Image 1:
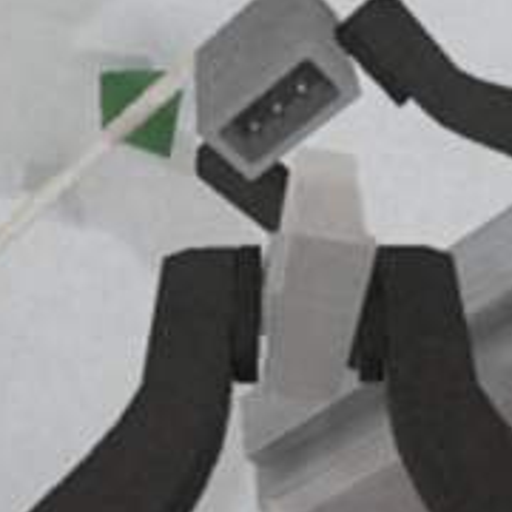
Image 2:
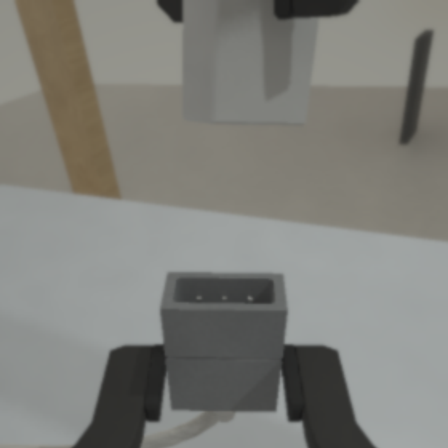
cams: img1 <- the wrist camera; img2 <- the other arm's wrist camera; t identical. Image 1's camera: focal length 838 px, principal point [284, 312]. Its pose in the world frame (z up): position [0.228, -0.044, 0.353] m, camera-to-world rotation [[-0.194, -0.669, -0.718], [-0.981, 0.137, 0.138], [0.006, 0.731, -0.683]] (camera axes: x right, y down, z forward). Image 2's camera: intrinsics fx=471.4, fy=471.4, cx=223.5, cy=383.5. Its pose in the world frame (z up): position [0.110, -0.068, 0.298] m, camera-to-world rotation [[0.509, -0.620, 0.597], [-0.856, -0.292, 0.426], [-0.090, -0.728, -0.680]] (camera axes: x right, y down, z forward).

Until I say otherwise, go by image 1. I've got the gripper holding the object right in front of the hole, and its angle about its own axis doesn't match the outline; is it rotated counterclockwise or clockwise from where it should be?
It's rotated 39° counterclockwise from where it should be.
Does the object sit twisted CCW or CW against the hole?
It sits twisted 39° CCW.
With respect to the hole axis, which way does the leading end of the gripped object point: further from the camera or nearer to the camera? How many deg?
12° further
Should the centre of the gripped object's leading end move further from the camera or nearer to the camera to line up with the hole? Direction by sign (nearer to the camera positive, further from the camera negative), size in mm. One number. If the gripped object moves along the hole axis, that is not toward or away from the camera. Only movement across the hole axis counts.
-1.7
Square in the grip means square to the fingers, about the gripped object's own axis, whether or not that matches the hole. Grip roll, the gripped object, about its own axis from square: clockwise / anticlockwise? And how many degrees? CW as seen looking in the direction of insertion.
11° clockwise
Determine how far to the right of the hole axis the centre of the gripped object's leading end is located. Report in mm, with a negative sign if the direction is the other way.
2.1
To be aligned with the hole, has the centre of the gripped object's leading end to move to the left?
yes
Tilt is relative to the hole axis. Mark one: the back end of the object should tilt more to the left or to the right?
right
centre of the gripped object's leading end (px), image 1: [312, 214]
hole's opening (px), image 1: [278, 113]
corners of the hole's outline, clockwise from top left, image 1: [214, 133], [308, 55], [343, 94], [251, 166]
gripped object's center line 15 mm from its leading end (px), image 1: [314, 284]
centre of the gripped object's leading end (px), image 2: [246, 122]
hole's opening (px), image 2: [224, 290]
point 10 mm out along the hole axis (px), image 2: [224, 232]
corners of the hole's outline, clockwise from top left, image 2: [176, 277], [273, 278], [275, 304], [172, 302]
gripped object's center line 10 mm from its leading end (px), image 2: [252, 24]
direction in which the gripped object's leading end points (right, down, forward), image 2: [-0.06, 0.85, 0.53]
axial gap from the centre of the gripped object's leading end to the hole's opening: 24.7 mm
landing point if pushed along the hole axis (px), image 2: [241, 289]
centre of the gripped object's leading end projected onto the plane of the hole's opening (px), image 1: [292, 99]
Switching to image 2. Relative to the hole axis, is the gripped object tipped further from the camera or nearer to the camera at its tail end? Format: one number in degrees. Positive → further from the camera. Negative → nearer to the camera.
12
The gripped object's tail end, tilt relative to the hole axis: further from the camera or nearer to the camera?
further
